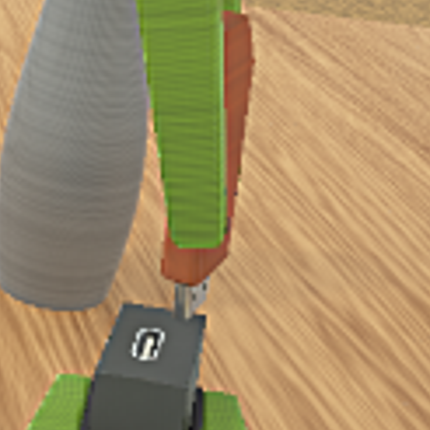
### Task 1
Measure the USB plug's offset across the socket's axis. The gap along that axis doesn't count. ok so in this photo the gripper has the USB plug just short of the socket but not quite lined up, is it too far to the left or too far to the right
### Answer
too far to the right
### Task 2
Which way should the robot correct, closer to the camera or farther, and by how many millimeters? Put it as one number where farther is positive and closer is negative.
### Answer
-10.7 mm
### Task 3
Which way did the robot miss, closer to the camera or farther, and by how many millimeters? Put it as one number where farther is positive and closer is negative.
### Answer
+10.7 mm
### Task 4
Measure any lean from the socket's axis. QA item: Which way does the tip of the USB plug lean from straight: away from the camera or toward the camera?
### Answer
The tip leans 4° away from the camera.
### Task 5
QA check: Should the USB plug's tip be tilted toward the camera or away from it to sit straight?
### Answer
The tip should be tilted 4° toward the camera.
